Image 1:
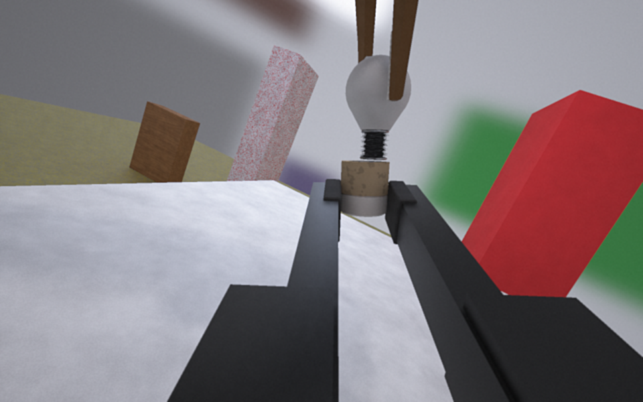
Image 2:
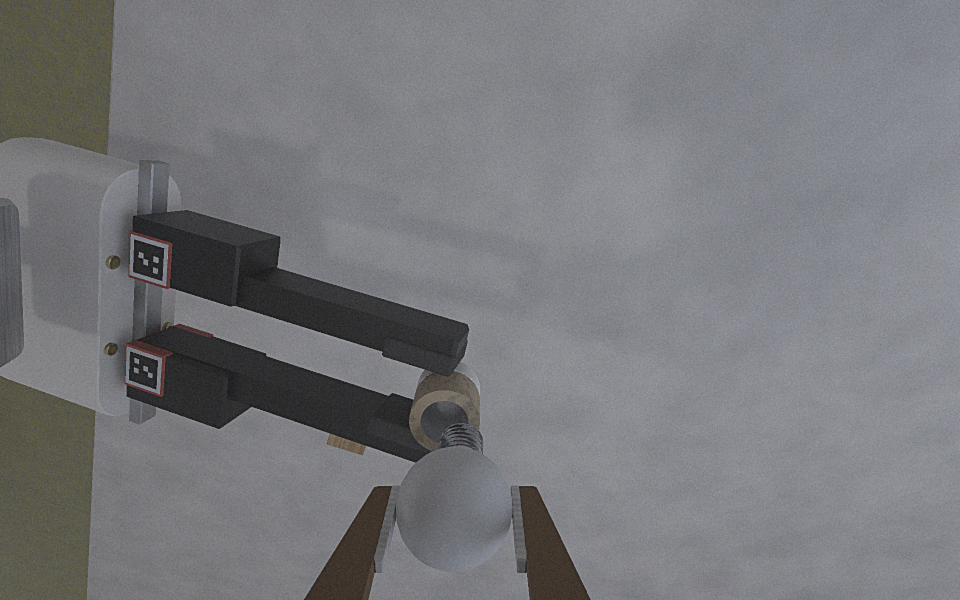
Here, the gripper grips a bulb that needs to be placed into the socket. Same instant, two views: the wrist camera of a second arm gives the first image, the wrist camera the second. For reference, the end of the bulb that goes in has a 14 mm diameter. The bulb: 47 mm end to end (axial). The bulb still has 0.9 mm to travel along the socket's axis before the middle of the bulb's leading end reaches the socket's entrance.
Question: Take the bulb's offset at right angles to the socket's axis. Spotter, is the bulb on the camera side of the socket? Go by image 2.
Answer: No

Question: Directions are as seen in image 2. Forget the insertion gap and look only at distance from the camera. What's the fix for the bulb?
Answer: Move it toward the camera.

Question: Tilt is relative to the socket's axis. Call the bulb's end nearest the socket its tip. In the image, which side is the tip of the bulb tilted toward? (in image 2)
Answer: Right

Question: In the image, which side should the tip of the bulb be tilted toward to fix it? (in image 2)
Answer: Left

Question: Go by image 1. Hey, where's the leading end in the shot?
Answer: x=373, y=159

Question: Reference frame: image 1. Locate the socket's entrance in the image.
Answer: x=365, y=161

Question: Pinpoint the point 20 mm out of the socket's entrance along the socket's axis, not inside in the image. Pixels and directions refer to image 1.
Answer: x=367, y=117

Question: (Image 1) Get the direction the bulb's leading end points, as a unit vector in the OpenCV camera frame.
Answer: [-0.03, 0.98, 0.21]

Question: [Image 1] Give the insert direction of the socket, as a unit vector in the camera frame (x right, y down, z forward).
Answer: [-0.02, 0.98, 0.18]

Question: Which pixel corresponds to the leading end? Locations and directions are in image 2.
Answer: x=461, y=440

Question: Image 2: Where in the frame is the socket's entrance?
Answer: x=444, y=422

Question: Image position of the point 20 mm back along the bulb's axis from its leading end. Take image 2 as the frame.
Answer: x=457, y=478

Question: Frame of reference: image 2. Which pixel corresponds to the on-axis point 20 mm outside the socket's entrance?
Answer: x=440, y=458

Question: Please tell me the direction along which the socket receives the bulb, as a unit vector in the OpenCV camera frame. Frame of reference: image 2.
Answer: [0.00, -0.29, 0.96]

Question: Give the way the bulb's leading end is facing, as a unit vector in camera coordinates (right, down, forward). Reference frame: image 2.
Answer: [0.03, -0.30, 0.95]

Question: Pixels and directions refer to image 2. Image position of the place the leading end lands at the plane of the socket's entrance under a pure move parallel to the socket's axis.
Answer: x=462, y=438

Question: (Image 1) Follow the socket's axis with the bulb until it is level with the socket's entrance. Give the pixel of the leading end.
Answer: x=373, y=161

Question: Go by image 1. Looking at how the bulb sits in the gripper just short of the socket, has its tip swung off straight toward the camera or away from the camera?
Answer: Its tip has swung 2° away from the camera.

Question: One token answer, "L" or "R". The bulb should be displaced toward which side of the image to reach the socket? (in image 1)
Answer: L

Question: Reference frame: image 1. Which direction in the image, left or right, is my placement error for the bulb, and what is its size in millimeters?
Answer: Right, 4 mm
